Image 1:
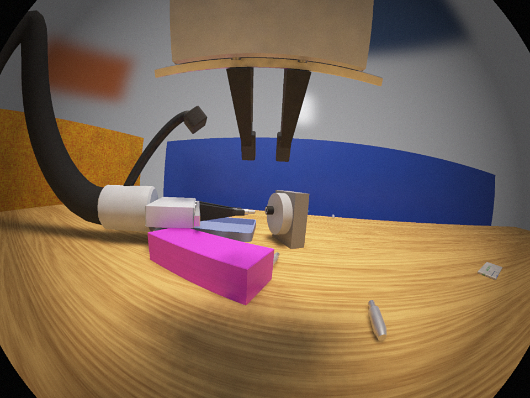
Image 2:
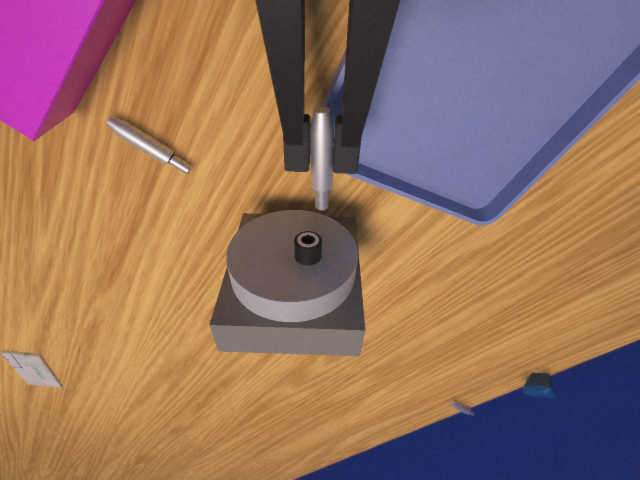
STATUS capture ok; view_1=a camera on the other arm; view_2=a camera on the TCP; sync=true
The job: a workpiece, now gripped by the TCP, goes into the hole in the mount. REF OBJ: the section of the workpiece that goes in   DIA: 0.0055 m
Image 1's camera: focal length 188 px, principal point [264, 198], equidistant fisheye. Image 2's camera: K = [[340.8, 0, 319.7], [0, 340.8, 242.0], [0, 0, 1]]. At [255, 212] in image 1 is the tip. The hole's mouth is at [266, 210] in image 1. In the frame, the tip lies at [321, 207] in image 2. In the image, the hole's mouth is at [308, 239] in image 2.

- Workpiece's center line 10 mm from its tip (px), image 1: [248, 211]
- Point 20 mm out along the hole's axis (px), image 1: [253, 210]
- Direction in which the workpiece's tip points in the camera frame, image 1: [0.92, 0.04, 0.38]
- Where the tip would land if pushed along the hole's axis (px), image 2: [320, 234]
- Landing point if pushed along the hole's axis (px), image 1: [264, 212]
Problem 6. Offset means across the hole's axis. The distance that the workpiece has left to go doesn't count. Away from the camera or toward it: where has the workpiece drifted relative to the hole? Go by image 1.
Away from it
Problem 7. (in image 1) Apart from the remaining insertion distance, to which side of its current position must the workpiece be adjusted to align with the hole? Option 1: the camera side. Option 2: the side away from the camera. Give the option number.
1
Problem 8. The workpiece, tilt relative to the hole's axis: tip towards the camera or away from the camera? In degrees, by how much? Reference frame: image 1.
2° away
